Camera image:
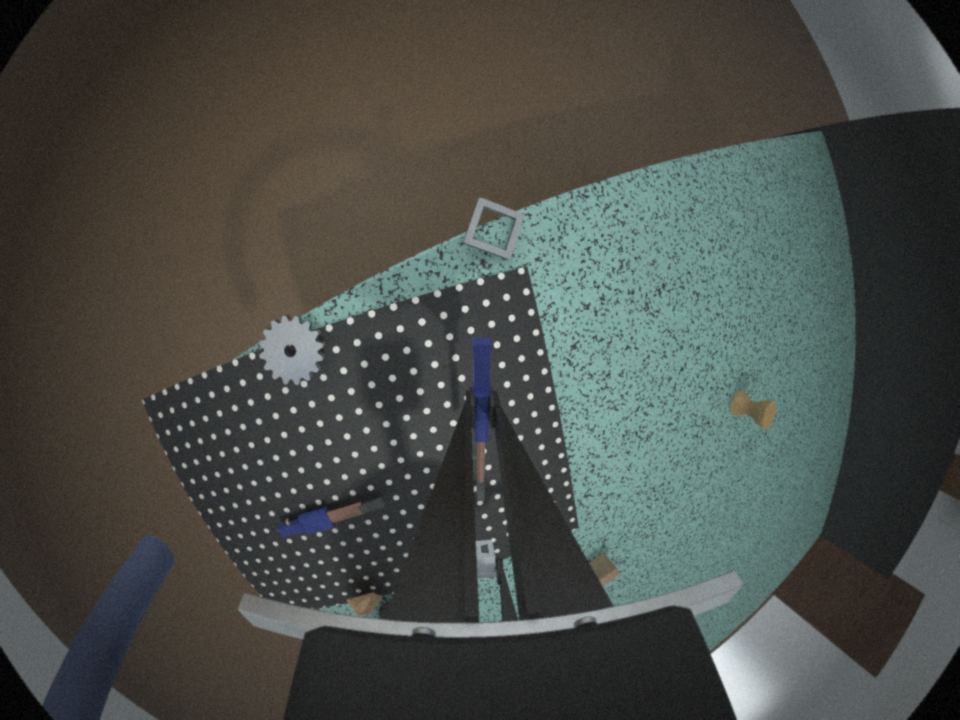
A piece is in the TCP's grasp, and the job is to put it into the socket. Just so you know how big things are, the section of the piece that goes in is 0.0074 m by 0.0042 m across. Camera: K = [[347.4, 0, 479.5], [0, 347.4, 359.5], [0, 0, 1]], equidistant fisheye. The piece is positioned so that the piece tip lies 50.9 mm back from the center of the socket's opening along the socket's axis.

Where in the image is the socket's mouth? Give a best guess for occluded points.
(484, 548)
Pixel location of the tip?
(480, 496)
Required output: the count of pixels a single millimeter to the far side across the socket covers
1.1
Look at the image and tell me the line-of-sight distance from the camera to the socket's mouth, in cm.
24.6 cm
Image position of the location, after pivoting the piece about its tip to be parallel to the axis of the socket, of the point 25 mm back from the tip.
(480, 463)
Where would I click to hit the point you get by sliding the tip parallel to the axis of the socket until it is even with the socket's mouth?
(480, 549)
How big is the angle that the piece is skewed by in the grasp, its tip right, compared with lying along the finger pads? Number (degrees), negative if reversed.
0.0
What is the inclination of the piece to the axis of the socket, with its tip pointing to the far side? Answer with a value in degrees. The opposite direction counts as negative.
2.0
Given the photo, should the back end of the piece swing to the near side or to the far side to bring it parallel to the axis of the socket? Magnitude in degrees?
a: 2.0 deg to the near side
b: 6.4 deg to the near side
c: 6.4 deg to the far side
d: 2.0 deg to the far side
d
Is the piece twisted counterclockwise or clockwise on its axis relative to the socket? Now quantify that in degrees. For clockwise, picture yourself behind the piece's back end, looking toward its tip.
Can't tell exactly from this view: probably between 24.0 deg clockwise and 4.0 deg counterclockwise. I'd look again from closer, or from another side.
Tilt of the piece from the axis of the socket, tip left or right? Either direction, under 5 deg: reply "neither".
neither
